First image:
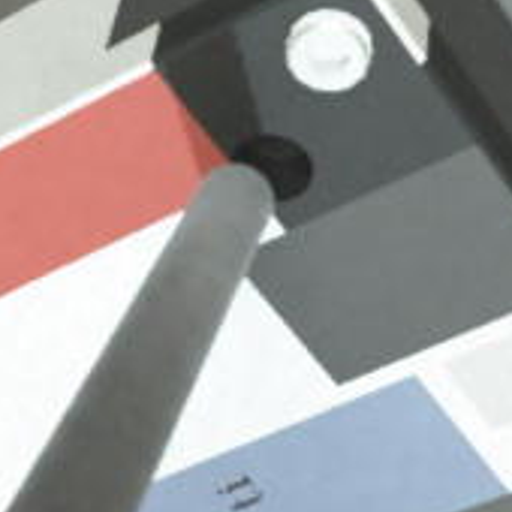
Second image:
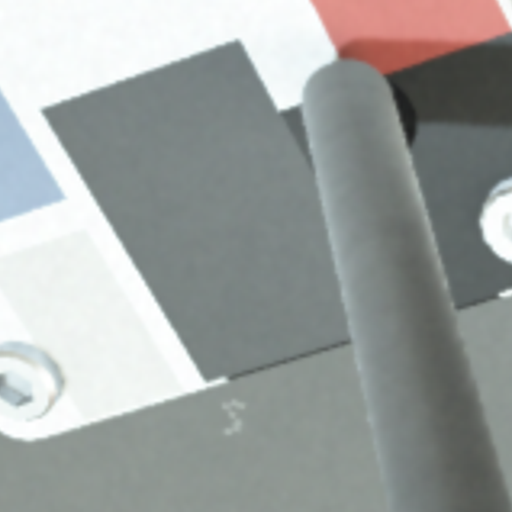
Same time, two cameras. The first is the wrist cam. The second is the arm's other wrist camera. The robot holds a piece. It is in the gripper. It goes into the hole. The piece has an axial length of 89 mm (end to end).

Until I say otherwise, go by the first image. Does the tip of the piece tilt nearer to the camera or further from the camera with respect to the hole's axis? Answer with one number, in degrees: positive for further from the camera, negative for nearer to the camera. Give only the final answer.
22

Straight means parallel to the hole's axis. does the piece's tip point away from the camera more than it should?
yes

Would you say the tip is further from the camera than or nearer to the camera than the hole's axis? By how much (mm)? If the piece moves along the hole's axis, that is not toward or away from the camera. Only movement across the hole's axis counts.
further, 1.3 mm

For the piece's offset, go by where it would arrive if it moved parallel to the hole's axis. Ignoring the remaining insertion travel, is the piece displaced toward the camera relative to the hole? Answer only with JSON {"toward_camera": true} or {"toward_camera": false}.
{"toward_camera": false}

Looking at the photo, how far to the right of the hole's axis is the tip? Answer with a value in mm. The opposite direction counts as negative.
-2.3

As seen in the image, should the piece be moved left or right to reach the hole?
Right

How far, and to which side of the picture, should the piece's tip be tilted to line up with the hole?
5° to the left

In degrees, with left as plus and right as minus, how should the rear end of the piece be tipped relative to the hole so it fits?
-5°

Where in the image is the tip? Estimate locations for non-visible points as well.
(235,201)

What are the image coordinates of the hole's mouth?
(271,168)

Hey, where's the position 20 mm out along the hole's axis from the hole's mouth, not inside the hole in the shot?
(242,334)

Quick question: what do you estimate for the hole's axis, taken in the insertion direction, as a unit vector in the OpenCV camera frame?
[0.09, -0.66, 0.75]

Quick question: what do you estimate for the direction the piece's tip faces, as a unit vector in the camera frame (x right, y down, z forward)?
[0.11, -0.32, 0.94]

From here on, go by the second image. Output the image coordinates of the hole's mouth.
(370,118)

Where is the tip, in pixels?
(346,101)

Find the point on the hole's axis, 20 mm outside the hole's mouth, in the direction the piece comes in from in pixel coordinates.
(281,248)

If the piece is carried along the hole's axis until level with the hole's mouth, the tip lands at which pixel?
(360,82)

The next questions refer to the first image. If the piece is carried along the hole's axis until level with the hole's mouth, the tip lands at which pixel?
(240,176)
